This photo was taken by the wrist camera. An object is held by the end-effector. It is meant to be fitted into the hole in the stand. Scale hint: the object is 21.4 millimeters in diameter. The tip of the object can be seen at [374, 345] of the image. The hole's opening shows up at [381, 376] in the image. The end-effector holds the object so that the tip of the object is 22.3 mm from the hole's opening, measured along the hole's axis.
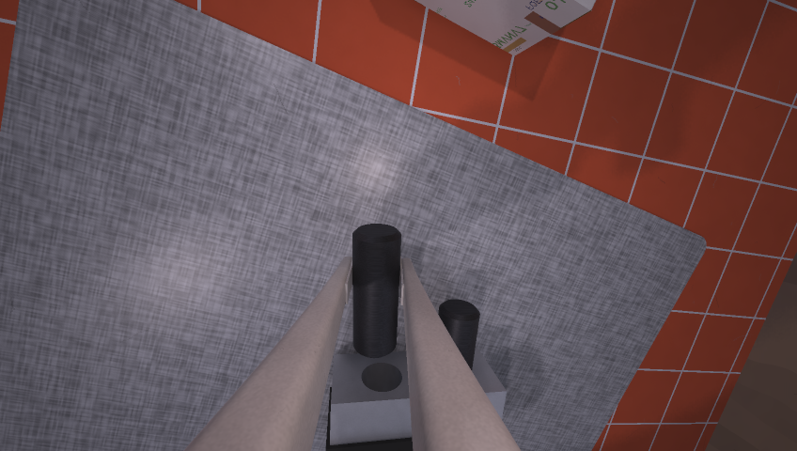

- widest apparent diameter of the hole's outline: 41 px
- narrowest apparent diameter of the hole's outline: 29 px
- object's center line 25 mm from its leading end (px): [375, 301]
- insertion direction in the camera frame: [-0.07, 0.97, 0.22]
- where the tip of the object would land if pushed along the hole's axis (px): [372, 383]
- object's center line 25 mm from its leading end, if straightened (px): [377, 299]
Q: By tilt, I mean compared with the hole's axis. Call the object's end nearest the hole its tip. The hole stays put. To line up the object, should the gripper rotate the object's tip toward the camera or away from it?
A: Rotate the tip 5° toward the camera.
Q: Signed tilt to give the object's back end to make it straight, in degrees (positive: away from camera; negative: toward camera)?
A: +5°
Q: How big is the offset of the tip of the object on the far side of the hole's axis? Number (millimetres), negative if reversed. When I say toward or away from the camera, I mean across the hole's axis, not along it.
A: -5.8
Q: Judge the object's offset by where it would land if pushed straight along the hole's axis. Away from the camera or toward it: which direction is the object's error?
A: Toward the camera.
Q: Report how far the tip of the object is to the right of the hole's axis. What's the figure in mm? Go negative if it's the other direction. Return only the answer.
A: -4.6
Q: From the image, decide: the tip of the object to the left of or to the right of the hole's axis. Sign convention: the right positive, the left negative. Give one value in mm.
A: -4.6
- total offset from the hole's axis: 7.4 mm
